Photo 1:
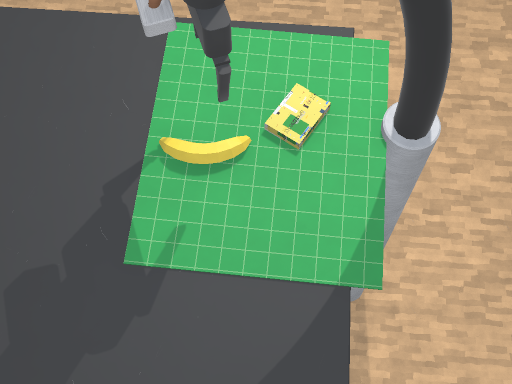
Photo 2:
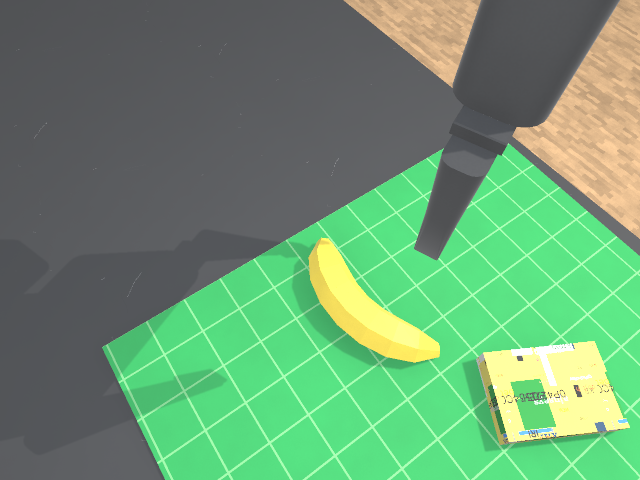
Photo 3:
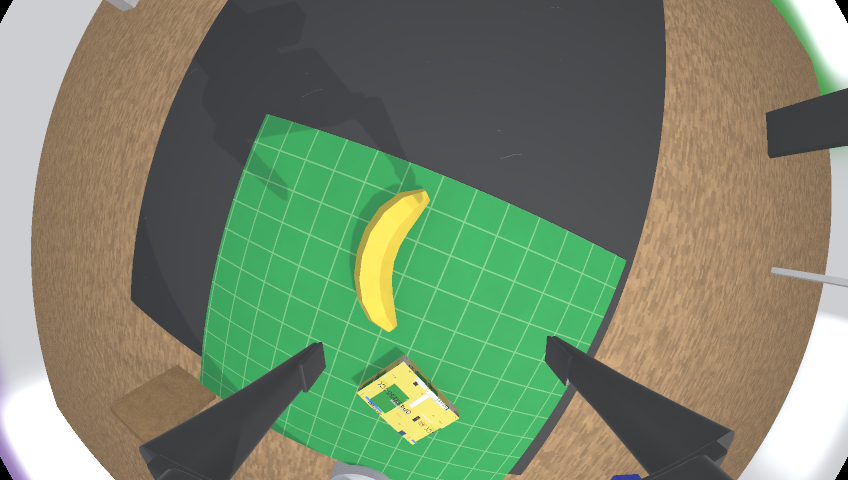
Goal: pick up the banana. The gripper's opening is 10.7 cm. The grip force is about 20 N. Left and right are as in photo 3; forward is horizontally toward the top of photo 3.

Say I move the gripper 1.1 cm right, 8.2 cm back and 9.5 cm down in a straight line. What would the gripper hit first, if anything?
Nothing
